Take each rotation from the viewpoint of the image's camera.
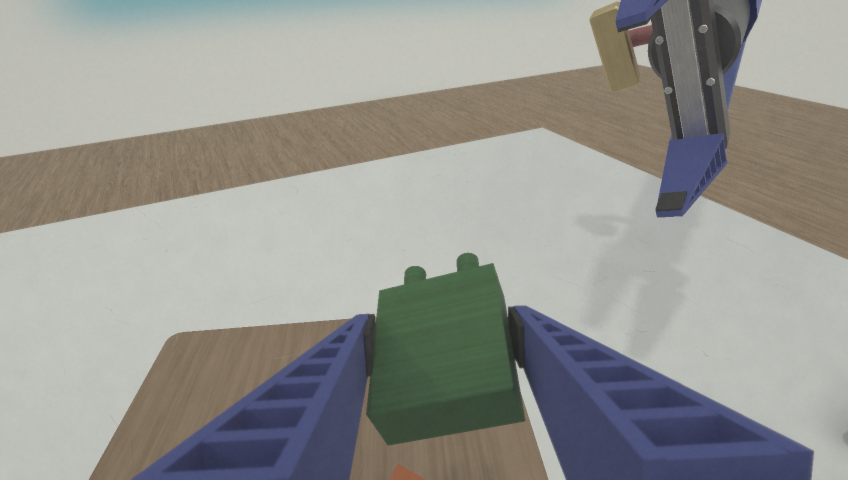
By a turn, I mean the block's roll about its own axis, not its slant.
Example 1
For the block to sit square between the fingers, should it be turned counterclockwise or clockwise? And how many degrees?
clockwise, 15.7 deg
